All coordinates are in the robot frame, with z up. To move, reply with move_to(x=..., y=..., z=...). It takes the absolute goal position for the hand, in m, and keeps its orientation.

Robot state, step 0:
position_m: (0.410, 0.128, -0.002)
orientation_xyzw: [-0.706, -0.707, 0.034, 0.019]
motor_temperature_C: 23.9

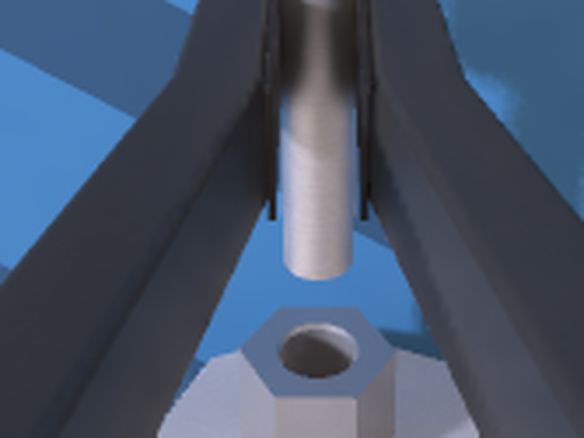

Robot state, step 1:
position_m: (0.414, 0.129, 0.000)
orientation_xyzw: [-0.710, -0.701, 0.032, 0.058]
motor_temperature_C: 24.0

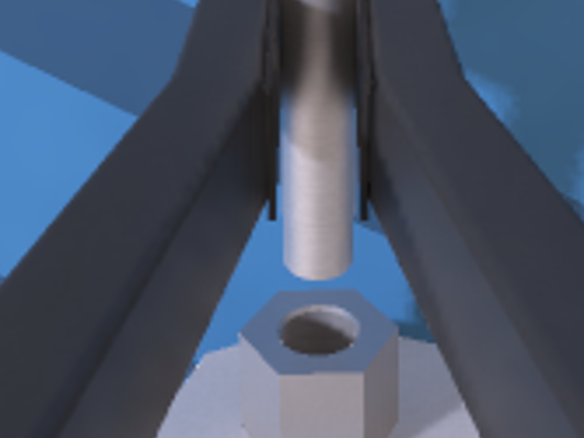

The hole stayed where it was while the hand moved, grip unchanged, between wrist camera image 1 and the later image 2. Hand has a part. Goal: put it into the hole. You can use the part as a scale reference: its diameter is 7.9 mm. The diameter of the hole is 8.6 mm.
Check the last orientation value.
[-0.710, -0.701, 0.032, 0.058]
